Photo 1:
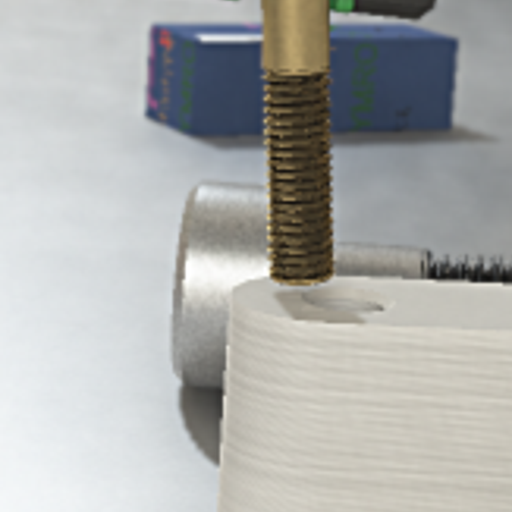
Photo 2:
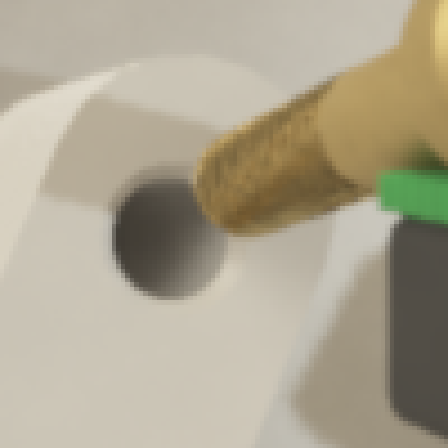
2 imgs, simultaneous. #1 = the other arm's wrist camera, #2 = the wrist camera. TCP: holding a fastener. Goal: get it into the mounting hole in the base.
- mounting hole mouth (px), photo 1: (348, 299)
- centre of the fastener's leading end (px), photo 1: (301, 276)
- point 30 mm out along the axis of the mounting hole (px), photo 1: (366, 45)
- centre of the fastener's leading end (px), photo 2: (244, 184)
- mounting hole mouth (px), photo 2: (174, 238)
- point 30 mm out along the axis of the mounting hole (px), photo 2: (335, 239)
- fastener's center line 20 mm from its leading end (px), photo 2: (347, 140)
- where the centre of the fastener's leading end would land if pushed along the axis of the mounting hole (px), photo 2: (235, 185)
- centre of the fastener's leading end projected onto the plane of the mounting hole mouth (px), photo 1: (300, 291)
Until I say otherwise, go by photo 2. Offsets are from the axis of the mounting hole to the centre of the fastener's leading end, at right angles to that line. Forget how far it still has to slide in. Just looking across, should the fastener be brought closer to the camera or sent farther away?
closer
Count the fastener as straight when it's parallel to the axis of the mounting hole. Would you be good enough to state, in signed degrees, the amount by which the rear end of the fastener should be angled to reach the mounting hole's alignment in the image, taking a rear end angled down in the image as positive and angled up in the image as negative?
+6°
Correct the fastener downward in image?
Yes
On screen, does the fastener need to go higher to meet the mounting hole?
No
